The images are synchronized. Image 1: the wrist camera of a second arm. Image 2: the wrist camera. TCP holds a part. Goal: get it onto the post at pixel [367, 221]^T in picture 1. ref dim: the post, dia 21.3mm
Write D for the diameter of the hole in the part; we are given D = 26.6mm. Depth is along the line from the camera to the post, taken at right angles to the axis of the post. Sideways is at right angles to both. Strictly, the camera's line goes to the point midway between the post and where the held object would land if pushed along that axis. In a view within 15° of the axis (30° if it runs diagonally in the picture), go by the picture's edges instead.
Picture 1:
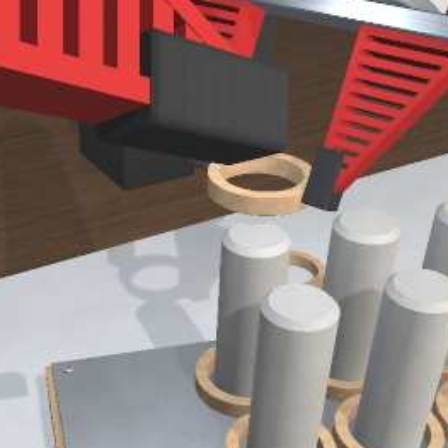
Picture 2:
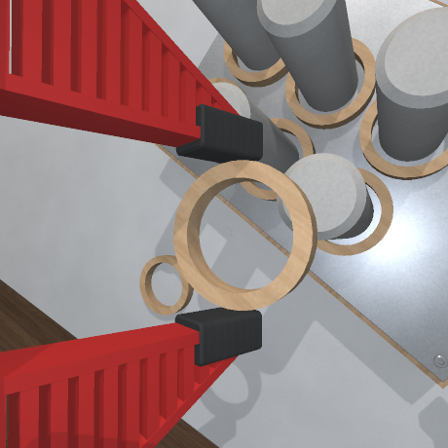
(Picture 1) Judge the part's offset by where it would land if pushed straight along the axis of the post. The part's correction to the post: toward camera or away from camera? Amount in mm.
Toward camera, 2.9 mm.
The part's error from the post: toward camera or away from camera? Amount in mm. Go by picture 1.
Away from camera, 2.9 mm.
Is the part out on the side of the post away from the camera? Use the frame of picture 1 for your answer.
Yes
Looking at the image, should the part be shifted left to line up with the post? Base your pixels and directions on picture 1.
No
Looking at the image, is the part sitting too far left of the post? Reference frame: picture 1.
Yes
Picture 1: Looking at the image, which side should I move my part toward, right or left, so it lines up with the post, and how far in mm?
Right, 34.7 mm
